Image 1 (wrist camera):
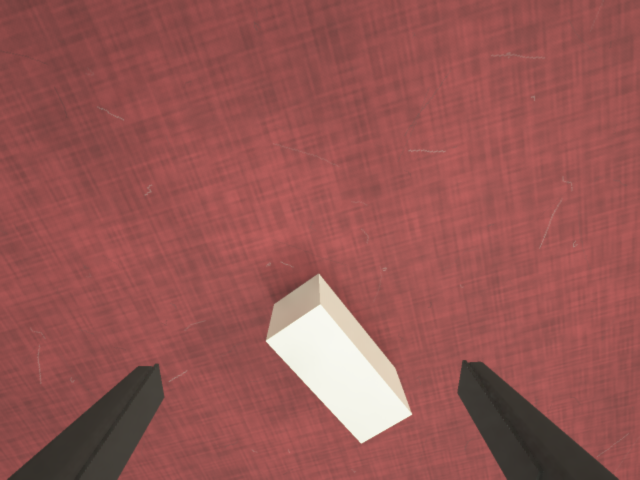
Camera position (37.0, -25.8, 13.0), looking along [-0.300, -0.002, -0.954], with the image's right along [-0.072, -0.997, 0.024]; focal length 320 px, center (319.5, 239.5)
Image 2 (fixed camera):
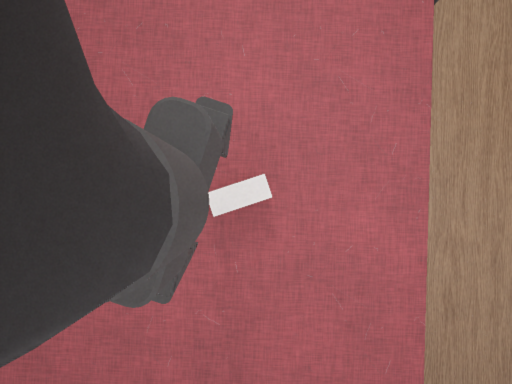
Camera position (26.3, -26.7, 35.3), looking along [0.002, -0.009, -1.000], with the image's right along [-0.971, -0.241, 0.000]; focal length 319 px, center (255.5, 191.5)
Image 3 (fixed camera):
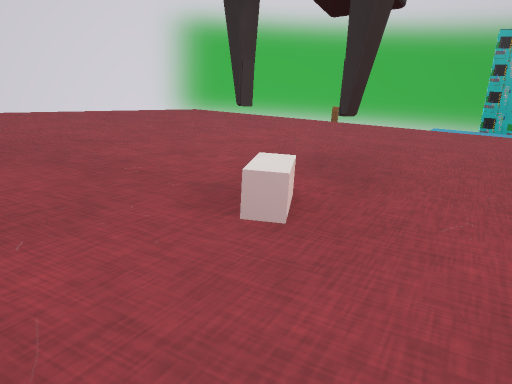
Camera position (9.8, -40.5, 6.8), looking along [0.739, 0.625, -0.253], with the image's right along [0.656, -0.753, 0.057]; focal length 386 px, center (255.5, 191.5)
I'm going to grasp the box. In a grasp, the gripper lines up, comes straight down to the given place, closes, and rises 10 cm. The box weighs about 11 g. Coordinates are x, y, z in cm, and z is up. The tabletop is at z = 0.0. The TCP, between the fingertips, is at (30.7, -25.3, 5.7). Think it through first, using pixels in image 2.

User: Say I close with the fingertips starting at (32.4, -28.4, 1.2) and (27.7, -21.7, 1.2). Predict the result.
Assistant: Open fingertips: (204, 166) and (232, 237)
Their height above the table: 1.2 cm
Way in: clear.
The fingers overlap it by 1.5 cm from their tips.
Width at the pads: 2.5 cm
Once gripped, the pads press on it head-on.
Weight: about 11 g
Center of mass: (239, 195), 2.4 cm horizontally from the middle of where it's gripped
The pads can hold that.
Answer: It's held firmly, and lifts cleanly.
